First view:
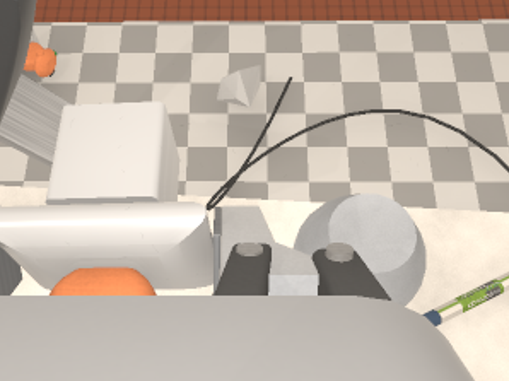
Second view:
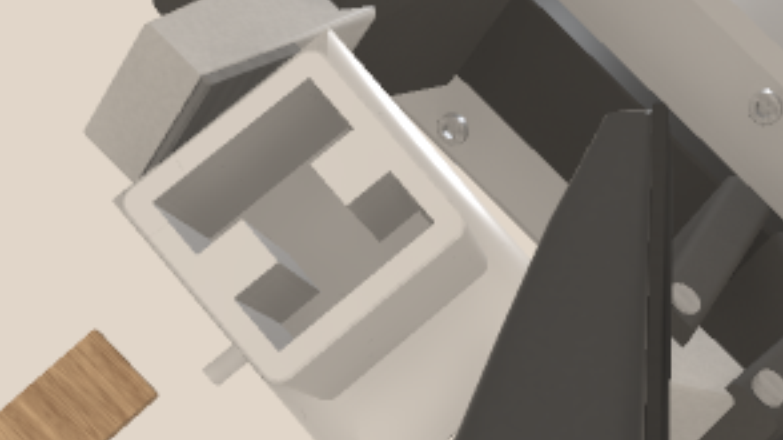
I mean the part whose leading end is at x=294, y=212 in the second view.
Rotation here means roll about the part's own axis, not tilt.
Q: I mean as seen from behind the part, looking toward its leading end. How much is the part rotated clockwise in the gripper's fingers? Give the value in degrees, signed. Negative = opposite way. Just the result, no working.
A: -4
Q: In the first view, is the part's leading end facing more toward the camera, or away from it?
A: Away
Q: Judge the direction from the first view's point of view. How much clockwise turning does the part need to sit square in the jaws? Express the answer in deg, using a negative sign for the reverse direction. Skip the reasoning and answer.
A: 4
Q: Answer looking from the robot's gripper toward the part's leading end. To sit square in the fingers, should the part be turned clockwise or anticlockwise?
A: Clockwise
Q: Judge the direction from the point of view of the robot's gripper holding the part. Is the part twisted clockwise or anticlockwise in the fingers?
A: Anticlockwise
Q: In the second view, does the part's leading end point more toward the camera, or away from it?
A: Toward
